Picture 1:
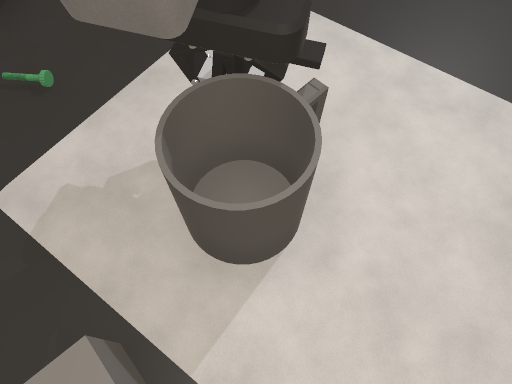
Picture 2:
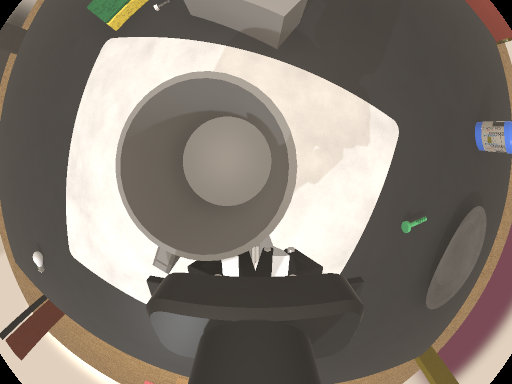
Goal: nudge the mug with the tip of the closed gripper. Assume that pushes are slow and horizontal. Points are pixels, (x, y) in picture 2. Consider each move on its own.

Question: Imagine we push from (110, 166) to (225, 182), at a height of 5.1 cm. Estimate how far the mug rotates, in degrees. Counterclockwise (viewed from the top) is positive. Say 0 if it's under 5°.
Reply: 8

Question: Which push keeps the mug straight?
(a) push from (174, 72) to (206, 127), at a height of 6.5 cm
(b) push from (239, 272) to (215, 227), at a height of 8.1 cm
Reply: (b)
